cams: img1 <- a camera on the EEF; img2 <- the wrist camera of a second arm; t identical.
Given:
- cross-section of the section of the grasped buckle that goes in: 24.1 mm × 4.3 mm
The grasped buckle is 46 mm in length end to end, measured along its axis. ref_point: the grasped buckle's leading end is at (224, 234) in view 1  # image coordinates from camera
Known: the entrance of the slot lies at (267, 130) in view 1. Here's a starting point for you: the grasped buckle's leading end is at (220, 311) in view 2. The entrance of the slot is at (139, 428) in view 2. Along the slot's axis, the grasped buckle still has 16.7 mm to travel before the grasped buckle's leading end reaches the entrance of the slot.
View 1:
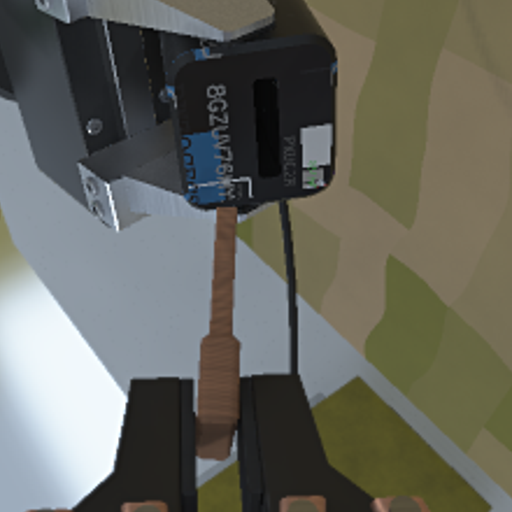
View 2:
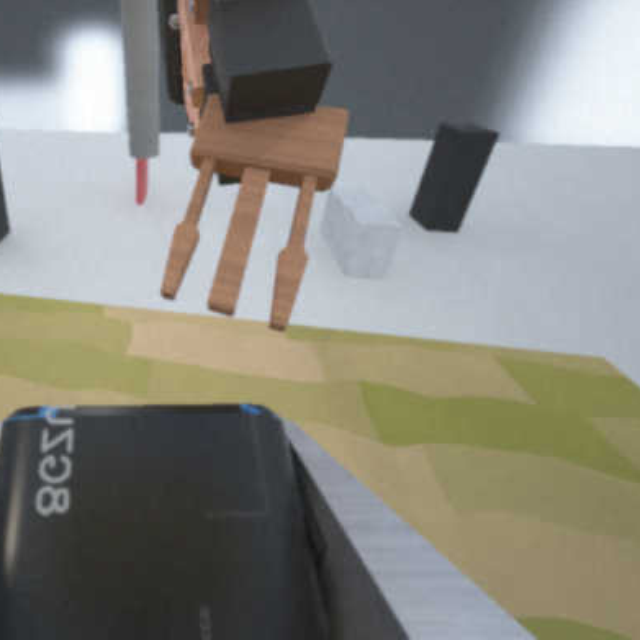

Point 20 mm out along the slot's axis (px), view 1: (284, 177)
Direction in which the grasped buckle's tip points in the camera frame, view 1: [0.06, -0.87, 0.49]
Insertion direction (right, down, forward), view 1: [-0.10, -0.63, 0.77]
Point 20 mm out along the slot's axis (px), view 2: (136, 324)
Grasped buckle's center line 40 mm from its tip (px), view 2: (268, 132)
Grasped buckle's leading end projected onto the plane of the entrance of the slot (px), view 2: (235, 412)
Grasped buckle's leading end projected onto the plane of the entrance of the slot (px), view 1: (216, 192)
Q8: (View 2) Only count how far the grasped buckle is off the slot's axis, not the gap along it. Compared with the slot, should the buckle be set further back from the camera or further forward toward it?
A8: Further back
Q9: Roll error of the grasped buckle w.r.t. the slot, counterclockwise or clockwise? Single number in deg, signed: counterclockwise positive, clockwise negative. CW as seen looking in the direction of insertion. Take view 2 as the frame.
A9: -7
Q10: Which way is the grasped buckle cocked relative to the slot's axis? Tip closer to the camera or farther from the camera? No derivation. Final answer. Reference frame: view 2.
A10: Farther
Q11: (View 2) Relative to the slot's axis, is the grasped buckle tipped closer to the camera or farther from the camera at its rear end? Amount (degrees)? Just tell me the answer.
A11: Closer, 10 degrees
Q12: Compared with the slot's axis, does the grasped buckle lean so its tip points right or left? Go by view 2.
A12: Left
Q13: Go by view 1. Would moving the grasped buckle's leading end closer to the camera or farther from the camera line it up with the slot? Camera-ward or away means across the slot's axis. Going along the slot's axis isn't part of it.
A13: Closer
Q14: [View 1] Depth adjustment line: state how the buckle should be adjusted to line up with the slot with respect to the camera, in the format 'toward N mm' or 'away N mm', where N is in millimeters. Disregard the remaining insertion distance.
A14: toward 12.4 mm
